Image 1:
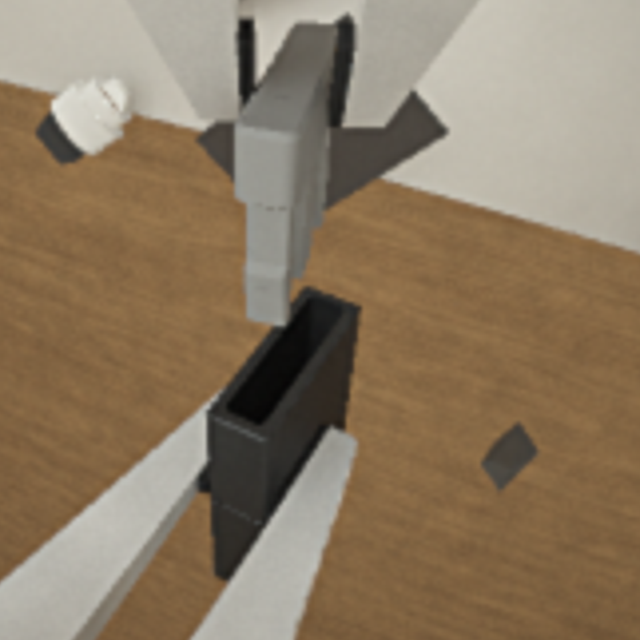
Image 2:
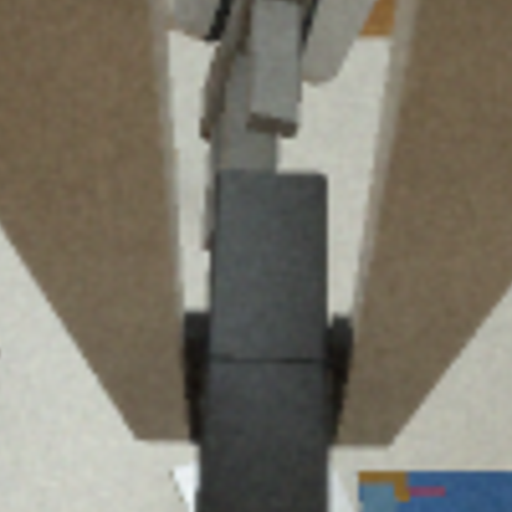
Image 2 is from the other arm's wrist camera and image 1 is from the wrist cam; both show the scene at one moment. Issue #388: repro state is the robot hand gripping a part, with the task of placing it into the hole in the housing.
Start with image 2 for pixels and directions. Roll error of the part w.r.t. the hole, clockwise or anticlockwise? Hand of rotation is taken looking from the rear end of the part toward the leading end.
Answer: Anticlockwise
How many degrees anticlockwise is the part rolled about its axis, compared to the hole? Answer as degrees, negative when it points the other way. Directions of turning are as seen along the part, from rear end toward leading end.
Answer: +14
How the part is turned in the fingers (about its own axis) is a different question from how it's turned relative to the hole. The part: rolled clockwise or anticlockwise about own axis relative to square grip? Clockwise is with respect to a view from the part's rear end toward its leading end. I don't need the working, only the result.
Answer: Clockwise
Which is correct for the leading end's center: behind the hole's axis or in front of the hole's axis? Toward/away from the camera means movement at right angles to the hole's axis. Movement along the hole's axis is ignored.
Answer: Behind
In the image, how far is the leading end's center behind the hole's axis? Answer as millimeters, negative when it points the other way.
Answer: +4
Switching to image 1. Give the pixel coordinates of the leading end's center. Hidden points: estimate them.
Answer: (287, 265)
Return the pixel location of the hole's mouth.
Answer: (288, 356)
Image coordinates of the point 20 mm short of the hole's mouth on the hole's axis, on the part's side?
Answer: (292, 282)
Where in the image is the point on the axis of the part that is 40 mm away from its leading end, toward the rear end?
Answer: (295, 81)
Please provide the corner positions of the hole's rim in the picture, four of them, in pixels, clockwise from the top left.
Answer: (310, 294), (347, 308), (262, 427), (221, 409)
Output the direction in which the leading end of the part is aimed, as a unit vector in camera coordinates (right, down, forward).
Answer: [-0.02, 0.76, 0.64]
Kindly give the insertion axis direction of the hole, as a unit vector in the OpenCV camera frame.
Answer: [-0.02, 0.76, 0.64]
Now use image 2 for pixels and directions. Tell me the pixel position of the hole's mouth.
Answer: (267, 273)
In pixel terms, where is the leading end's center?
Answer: (247, 190)
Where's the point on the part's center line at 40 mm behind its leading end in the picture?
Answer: (254, 26)
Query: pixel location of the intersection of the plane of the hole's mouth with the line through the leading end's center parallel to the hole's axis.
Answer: (243, 291)
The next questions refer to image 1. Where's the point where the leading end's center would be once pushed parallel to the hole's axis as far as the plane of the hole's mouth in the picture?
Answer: (283, 337)
